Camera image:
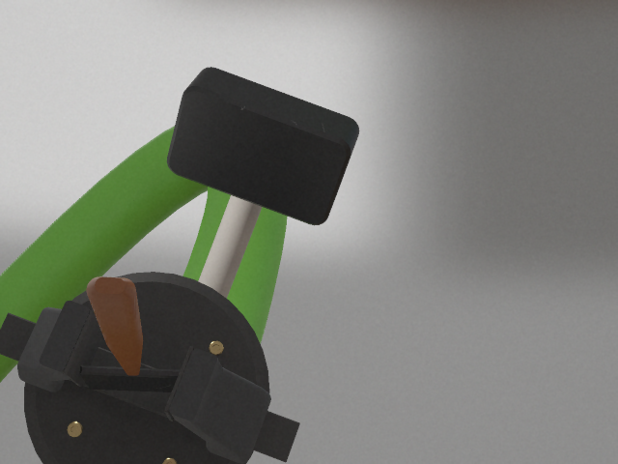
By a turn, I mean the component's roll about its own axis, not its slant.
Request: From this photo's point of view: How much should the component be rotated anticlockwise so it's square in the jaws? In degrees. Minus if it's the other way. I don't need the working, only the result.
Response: -19
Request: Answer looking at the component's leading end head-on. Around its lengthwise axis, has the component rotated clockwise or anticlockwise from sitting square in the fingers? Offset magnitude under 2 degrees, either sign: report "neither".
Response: anticlockwise
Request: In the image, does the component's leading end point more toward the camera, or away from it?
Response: toward
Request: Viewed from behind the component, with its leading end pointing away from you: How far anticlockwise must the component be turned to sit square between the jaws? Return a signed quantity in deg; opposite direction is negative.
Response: 19
